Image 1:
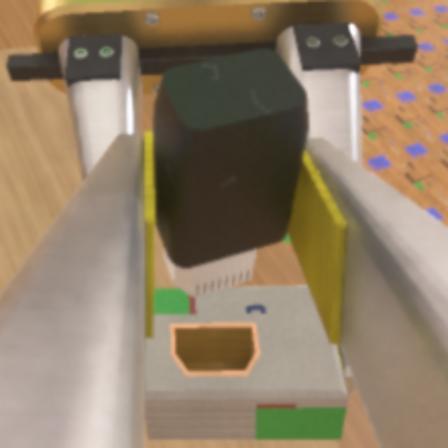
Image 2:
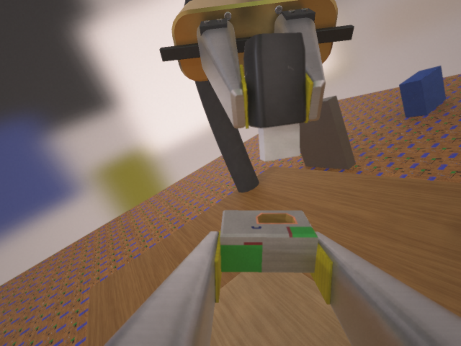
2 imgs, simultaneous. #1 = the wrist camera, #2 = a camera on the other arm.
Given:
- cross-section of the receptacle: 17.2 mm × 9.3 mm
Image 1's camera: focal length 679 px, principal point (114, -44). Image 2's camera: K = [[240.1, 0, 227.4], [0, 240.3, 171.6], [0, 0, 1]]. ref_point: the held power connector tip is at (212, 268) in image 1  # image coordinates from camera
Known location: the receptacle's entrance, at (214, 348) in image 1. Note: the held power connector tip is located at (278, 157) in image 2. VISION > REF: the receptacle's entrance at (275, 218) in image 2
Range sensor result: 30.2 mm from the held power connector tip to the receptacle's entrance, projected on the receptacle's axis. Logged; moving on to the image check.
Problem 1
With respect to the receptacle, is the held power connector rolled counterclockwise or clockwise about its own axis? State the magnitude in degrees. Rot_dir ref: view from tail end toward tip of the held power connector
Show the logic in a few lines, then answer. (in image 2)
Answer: Across its tip, its midline runs from (260, 160) to (294, 154)
Matched to the receptacle, that would run from (259, 158) to (296, 155)
So it's rolled about 19° counterclockwise
So: 19 degrees counterclockwise
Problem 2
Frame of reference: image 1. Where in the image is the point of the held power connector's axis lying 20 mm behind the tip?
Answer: (220, 202)
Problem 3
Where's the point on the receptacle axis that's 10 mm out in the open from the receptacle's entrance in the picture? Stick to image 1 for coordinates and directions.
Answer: (213, 322)
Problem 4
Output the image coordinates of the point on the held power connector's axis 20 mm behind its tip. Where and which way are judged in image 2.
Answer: (276, 111)
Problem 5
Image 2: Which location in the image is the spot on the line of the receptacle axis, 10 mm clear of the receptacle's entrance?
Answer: (276, 199)
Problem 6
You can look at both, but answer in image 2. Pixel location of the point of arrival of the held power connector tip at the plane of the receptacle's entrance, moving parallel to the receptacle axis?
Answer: (274, 217)
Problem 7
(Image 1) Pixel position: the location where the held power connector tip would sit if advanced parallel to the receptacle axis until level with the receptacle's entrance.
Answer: (215, 352)
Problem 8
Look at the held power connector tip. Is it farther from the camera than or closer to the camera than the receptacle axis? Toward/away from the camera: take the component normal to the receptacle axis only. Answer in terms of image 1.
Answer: closer
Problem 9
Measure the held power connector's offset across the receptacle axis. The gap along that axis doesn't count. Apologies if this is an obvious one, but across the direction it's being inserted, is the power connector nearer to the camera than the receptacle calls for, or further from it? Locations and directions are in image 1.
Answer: nearer
